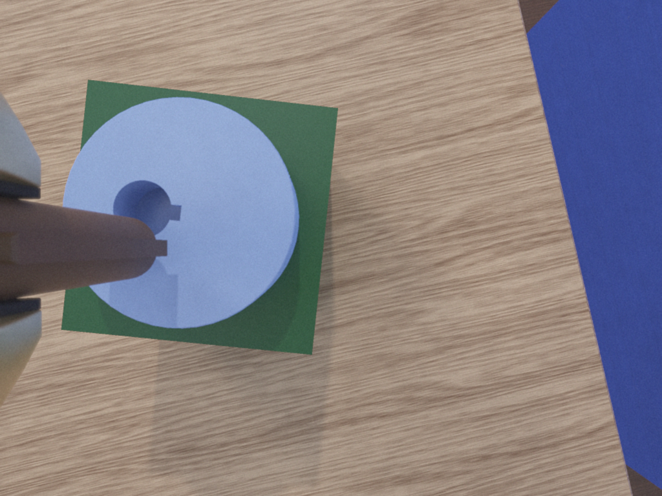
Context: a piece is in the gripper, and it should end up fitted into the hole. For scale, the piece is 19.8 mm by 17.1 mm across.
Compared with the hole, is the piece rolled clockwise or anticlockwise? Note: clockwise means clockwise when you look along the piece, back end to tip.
Anticlockwise
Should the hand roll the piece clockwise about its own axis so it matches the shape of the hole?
Yes
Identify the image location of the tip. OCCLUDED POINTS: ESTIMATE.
[127, 248]
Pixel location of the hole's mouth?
[142, 209]
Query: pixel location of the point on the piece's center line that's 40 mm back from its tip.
[43, 248]
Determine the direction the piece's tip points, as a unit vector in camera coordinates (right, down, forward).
[-0.03, 0.00, 1.00]
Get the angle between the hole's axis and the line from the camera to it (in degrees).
20°
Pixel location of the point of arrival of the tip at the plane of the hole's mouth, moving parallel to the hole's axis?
[140, 248]
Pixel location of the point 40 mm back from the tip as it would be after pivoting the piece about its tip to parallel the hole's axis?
[43, 248]
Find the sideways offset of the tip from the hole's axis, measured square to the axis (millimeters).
11.6 mm
